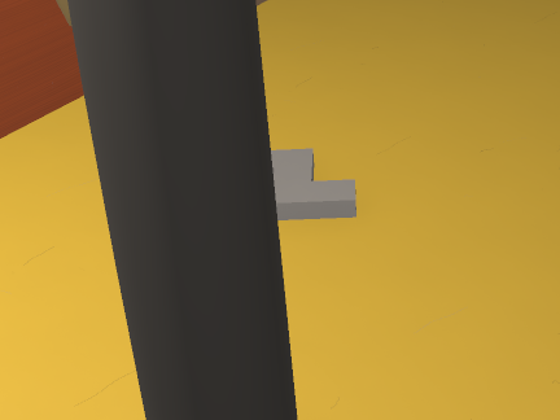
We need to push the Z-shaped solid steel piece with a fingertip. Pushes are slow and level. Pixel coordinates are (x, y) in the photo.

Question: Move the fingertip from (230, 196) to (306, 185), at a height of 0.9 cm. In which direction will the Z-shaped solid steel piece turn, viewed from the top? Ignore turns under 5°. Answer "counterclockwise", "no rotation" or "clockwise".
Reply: counterclockwise
